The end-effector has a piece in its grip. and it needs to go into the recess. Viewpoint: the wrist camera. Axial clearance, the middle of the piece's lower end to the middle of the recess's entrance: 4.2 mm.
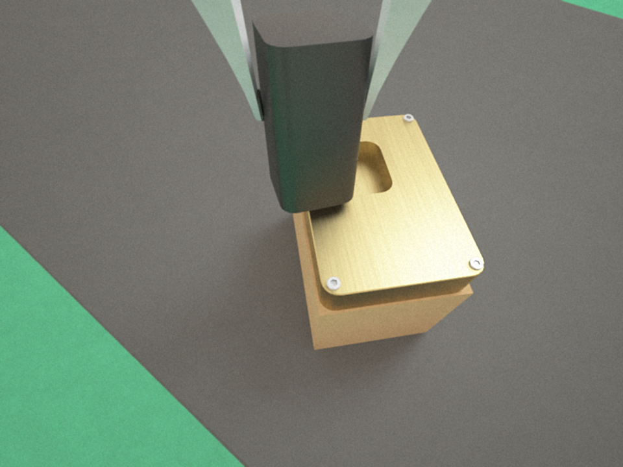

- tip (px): [310, 184]
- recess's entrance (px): [352, 167]
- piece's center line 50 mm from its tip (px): [310, 92]
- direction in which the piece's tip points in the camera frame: [0.00, 0.68, 0.74]
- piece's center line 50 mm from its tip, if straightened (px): [313, 105]
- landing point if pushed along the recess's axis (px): [310, 189]

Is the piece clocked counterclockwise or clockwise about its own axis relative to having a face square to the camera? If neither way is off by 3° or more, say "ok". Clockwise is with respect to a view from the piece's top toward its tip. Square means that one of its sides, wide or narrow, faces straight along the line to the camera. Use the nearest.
counterclockwise

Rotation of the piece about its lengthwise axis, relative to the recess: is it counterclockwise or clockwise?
counterclockwise

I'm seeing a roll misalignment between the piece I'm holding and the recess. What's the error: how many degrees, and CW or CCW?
8° CCW

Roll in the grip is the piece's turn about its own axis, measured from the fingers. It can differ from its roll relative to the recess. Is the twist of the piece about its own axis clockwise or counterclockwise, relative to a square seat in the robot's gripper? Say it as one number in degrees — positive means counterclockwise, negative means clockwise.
17

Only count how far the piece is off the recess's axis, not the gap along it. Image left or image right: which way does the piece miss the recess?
Image left

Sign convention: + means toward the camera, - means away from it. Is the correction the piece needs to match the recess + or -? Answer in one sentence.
The correction is -.

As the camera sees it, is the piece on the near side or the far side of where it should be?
the near side

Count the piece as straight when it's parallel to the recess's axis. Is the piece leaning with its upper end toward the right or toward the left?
Its upper end is leaning toward the left.

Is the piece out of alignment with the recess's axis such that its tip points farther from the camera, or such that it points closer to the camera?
closer
